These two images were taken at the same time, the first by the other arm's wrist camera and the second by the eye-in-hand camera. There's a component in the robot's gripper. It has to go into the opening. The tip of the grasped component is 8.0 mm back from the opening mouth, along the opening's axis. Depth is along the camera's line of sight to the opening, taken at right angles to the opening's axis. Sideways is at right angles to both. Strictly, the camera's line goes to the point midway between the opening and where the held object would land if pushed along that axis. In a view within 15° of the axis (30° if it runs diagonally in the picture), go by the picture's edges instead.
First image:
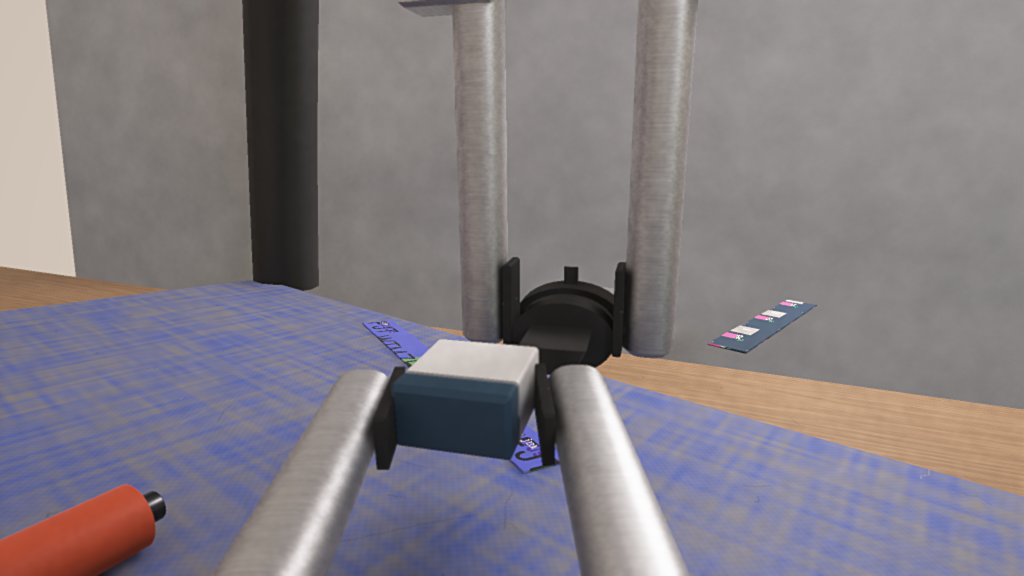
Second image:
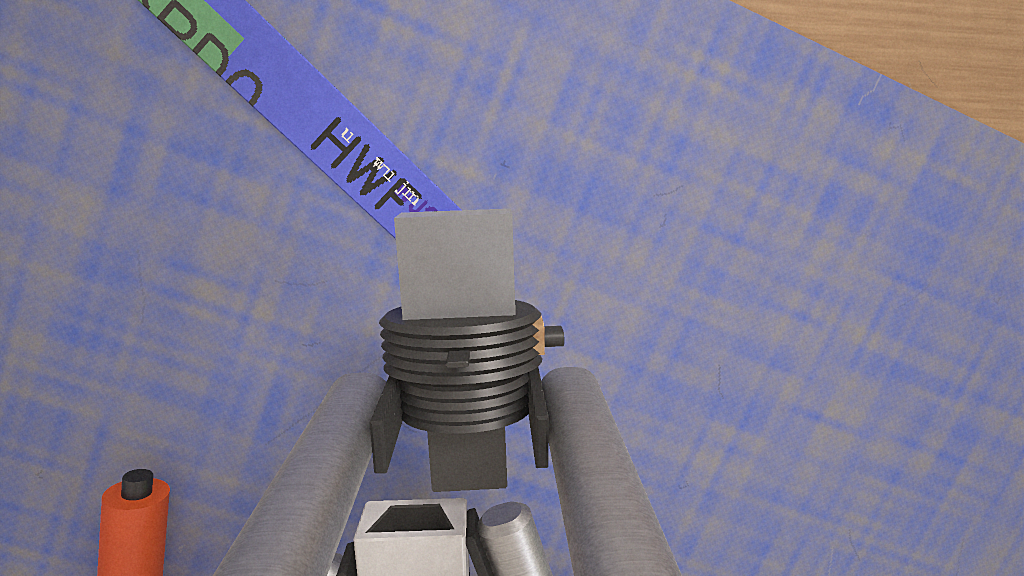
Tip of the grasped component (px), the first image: (551, 362)
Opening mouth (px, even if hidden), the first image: (487, 369)
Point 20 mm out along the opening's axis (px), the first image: (511, 337)
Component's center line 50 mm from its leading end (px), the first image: (577, 303)
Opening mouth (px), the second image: (412, 517)
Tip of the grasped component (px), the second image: (470, 481)
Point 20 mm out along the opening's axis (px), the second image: (406, 433)
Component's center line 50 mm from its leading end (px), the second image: (456, 245)
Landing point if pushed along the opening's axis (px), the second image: (471, 513)
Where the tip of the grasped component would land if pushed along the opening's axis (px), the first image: (544, 377)

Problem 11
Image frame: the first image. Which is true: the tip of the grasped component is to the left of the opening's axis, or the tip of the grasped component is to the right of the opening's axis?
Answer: Right

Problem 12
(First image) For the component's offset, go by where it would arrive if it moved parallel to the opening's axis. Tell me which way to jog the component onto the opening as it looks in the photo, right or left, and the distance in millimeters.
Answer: Left, 11.1 millimeters

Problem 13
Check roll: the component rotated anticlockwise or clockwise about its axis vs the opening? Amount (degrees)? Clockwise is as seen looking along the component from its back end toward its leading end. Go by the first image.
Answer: 0°

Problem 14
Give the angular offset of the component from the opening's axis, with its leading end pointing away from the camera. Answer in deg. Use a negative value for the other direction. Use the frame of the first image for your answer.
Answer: -2
